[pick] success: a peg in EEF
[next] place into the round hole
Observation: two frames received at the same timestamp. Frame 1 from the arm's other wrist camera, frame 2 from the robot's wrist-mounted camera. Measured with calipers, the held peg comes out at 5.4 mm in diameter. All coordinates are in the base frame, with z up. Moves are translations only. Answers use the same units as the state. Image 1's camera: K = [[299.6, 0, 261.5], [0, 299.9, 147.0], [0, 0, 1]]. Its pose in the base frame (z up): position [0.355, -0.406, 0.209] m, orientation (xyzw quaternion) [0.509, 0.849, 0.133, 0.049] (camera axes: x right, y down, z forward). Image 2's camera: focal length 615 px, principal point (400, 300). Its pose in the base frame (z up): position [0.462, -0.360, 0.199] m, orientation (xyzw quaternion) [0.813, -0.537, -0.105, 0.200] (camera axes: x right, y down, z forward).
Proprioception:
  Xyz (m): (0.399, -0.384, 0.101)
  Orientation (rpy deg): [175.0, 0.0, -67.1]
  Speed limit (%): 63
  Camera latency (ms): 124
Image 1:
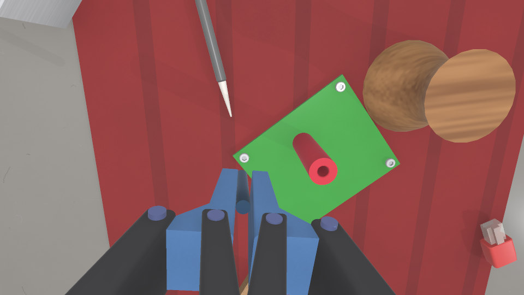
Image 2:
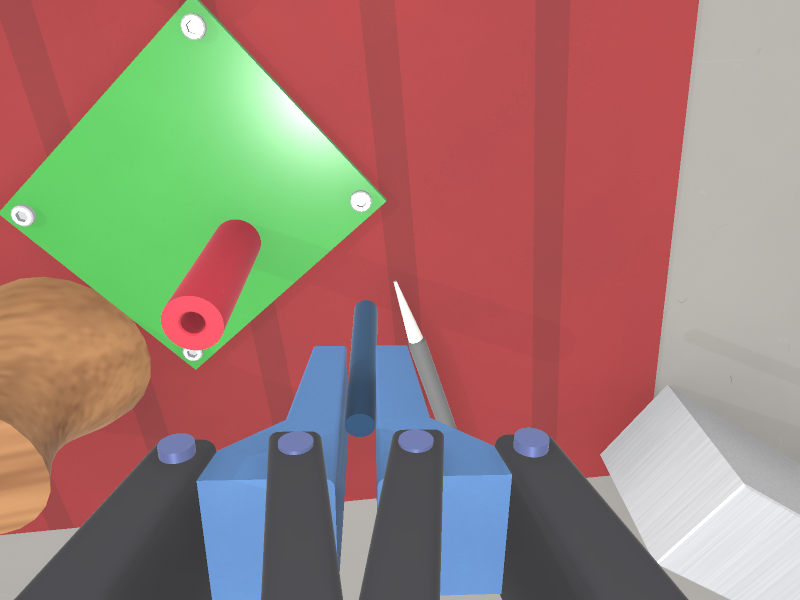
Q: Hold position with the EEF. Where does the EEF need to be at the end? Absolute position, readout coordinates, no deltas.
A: (0.399, -0.384, 0.101)
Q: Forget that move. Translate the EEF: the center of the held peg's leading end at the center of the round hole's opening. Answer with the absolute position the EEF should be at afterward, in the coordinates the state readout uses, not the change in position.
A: (0.380, -0.349, 0.099)
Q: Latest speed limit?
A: 63%
